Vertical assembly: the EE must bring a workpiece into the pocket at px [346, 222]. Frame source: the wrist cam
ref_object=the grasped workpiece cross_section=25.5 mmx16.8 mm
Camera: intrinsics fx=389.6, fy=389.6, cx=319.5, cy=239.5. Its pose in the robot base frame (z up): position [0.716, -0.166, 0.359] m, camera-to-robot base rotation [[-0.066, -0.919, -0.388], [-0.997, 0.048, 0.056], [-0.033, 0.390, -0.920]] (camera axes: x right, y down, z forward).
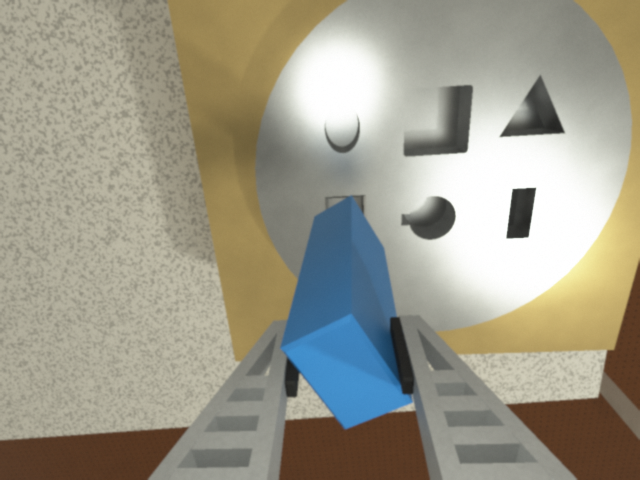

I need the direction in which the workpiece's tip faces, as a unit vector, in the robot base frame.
[0.00, -0.04, -1.00]
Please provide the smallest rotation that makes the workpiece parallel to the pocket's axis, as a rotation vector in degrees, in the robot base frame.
[2, 0, 0]
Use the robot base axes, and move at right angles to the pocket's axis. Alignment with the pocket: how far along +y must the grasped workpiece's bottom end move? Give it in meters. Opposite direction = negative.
0.000
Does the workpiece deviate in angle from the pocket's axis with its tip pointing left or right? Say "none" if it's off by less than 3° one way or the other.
none
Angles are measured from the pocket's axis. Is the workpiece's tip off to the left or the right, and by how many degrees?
The right, 2°
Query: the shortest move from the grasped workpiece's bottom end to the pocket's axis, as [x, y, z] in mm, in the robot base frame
[-19.7, 0.3, 0.0]
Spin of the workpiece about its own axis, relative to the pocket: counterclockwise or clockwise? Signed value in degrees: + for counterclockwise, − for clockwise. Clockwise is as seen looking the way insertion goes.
29
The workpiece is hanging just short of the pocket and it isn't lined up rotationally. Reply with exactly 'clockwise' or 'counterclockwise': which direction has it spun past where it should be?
counterclockwise
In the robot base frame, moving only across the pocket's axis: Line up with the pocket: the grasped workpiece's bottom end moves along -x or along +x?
-x
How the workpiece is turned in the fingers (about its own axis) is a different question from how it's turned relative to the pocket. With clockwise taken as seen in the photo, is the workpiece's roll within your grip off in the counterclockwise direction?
Yes
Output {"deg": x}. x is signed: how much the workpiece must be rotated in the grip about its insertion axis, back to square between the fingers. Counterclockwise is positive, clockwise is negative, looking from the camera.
{"deg": -29}
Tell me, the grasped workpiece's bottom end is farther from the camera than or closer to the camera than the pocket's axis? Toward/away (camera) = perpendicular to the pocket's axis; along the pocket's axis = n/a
closer
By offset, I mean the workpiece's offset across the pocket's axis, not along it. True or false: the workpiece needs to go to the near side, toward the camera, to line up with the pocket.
False
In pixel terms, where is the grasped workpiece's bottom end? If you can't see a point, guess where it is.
[349, 231]
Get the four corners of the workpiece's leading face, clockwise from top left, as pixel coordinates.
[317, 216], [350, 197], [380, 246], [348, 262]
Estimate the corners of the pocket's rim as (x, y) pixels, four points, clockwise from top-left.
[327, 199], [363, 197], [364, 245], [329, 246]
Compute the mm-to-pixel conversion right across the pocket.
1.8
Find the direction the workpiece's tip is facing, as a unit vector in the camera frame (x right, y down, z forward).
[0.07, -0.39, 0.92]
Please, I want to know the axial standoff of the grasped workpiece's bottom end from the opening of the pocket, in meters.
0.062 m
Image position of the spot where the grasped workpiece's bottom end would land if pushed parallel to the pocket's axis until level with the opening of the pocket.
[345, 188]
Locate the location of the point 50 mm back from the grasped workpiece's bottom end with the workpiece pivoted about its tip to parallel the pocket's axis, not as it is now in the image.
[356, 297]
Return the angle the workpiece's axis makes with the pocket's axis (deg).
2°
